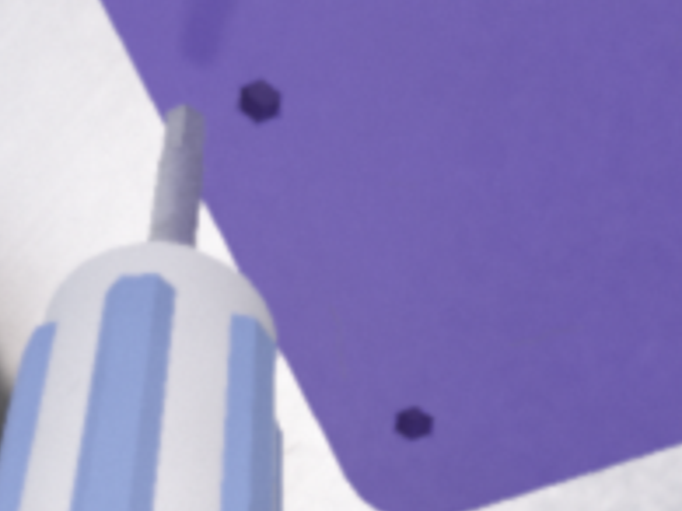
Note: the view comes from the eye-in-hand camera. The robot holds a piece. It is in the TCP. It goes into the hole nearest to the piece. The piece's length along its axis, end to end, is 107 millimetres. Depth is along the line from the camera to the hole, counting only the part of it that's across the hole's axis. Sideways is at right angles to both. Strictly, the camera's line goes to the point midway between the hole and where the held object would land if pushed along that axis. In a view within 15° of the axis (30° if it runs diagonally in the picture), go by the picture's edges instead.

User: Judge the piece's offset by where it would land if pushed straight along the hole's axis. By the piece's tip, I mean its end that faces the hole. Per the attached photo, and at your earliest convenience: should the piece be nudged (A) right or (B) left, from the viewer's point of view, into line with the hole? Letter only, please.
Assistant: A
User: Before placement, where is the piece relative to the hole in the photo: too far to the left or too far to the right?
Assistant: It's too far to the left.
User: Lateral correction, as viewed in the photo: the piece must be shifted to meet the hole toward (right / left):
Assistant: Right
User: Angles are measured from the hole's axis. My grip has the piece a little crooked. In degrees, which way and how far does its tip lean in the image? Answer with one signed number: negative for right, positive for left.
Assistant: 7°
